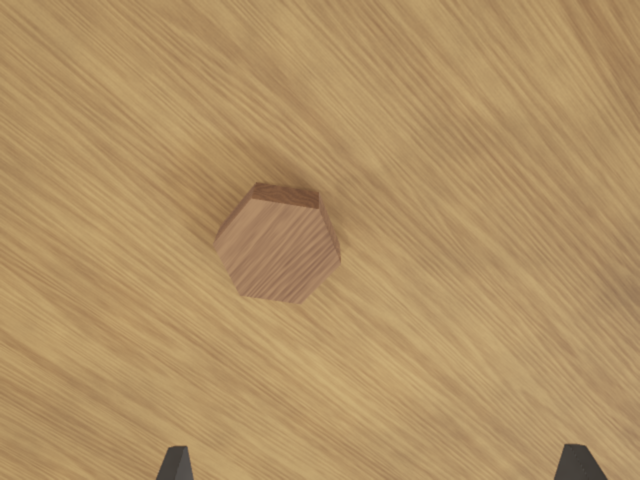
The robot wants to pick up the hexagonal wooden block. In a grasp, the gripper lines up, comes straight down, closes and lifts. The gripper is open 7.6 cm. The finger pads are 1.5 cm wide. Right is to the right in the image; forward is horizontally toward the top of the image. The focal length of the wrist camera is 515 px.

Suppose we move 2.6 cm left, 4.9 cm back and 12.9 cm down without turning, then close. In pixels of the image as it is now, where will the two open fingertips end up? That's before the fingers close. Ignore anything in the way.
(210, 300) and (371, 299)

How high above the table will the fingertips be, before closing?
0.6 cm

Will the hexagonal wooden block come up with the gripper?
No
